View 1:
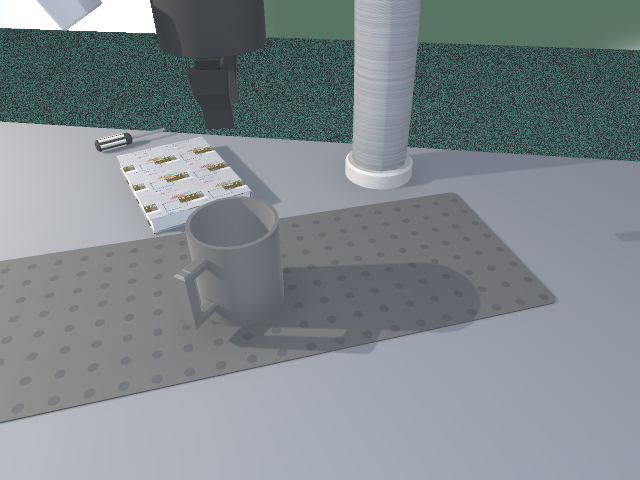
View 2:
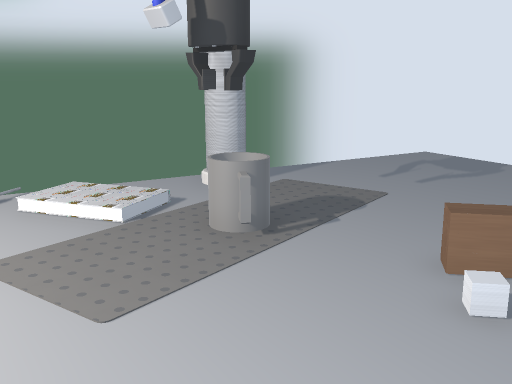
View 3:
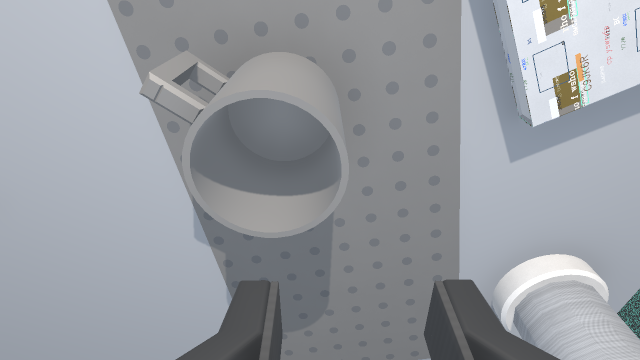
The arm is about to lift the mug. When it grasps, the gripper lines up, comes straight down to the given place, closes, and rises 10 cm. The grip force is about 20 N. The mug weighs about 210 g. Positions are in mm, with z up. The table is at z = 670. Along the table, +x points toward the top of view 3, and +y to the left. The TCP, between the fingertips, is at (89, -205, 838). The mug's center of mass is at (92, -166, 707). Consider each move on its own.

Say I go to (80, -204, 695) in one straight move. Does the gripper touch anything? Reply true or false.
true

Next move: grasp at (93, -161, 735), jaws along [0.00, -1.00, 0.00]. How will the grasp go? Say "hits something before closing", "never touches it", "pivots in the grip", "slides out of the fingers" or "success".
hits something before closing

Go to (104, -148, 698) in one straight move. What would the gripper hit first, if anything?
The mug

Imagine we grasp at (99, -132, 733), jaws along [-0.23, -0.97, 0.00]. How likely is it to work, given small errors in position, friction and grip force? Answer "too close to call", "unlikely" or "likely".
likely

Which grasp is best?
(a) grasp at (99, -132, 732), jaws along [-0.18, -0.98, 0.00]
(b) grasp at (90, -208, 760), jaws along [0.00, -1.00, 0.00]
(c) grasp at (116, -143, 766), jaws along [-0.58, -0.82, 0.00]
(a)

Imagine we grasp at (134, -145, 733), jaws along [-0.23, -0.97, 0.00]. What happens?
A finger hits the mug on the way in.
